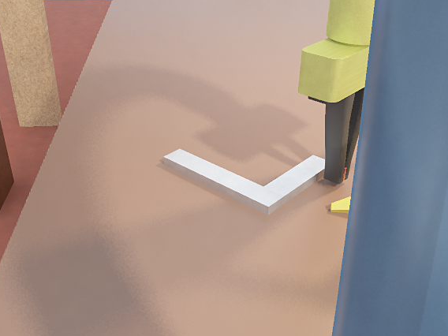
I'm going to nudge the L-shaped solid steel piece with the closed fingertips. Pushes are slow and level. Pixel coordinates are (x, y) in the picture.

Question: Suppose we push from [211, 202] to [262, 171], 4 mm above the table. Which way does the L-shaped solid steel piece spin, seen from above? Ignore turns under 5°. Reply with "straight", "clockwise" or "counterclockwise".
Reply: straight
